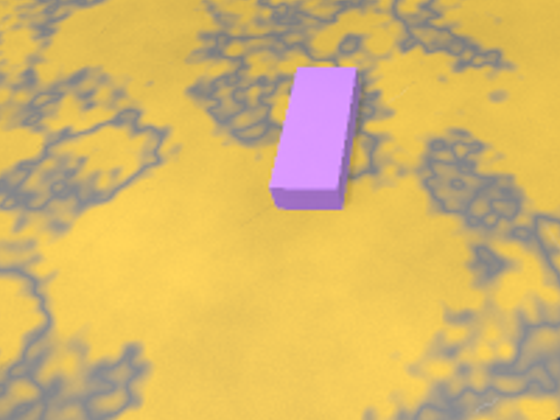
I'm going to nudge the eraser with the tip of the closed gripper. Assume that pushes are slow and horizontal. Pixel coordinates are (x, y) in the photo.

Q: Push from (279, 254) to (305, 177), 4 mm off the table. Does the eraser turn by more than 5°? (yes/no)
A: no
